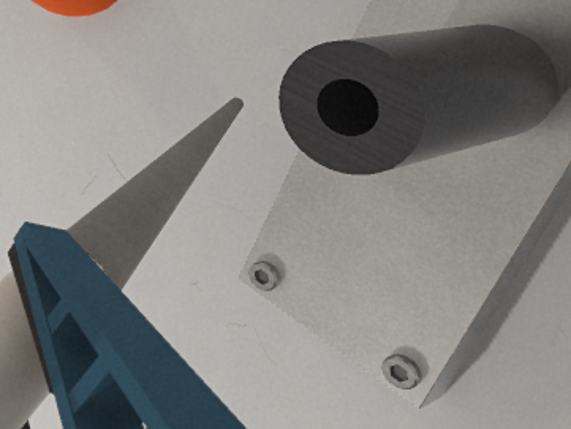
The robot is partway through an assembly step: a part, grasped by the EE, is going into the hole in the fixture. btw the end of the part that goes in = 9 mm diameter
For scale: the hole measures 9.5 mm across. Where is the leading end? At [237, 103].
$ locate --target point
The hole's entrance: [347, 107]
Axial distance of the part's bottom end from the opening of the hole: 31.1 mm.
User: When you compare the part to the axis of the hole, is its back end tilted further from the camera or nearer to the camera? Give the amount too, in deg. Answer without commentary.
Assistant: 6° nearer
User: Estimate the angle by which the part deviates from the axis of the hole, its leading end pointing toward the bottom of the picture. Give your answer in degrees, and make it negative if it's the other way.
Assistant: -19
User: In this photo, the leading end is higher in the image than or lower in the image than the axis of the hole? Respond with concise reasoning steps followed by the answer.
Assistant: Leading end at [237, 103], hole at [347, 107]
Gap along the axis ≈ 31.1 mm
Pushed straight in, it lands at [345, 85]
Its miss has a component of 22.3 px toward the top of the picture
Scale that way ≈ 6.25 px/mm
Offset = 22.3 / 6.25 = 3.6 mm
=> Higher
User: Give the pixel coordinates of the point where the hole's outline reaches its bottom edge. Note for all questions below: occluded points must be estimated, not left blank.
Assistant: [356, 135]
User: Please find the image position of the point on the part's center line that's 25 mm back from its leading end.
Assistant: [167, 178]
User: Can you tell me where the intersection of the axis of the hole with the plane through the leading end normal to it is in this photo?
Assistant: [238, 128]
